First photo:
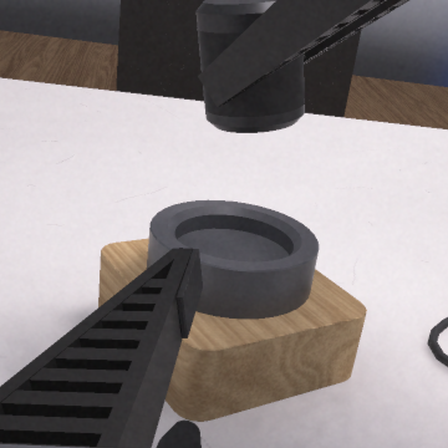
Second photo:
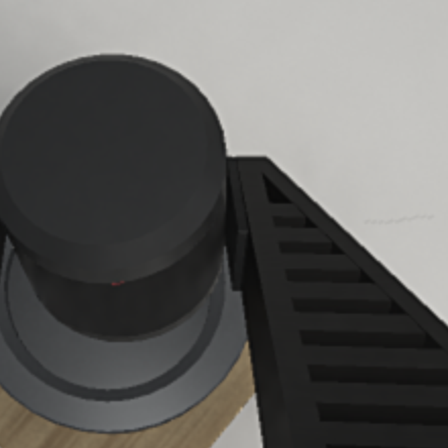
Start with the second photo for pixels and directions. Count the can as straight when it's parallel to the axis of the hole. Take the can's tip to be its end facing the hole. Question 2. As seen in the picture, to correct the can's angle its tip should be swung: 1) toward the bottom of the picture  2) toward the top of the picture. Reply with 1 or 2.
2

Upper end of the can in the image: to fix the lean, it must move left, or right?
right

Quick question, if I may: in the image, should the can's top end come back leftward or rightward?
It should come back 2.8° rightward.

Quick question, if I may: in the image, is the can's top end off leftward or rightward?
It is off 2.8° leftward.

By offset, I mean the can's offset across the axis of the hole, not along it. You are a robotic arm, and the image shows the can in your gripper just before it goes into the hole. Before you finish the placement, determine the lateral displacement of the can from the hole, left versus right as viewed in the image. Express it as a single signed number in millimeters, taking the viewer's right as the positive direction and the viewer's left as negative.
+3.5 mm

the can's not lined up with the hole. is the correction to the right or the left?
to the left

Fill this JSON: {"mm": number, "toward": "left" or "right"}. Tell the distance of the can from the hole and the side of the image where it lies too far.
{"mm": 3.5, "toward": "right"}
